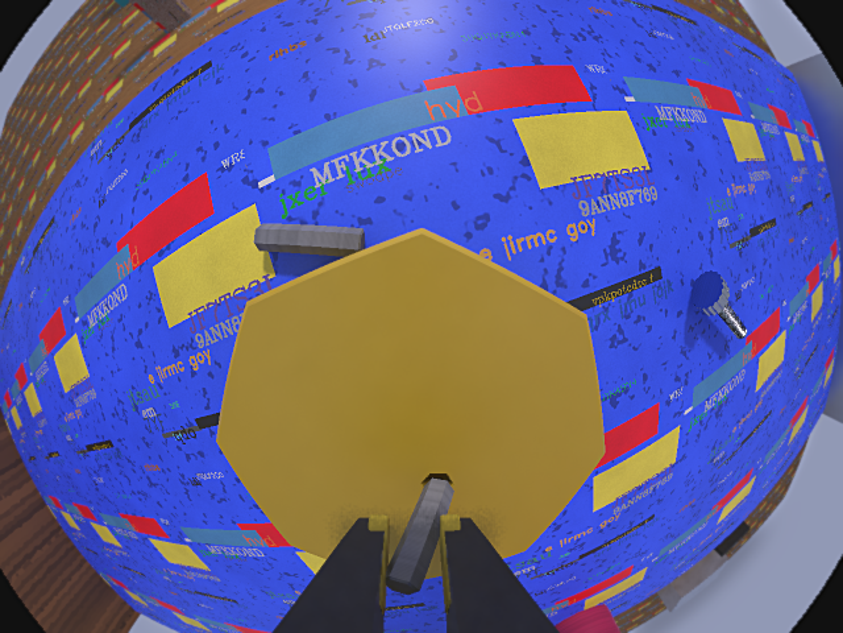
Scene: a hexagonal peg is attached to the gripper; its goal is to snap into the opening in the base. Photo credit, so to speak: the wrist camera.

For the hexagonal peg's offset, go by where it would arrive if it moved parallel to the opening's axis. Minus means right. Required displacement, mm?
0.7 mm
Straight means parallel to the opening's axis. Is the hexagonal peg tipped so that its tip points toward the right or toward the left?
Its tip points toward the right.
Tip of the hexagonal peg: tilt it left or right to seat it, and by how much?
Left by 19°
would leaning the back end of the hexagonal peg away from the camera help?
no
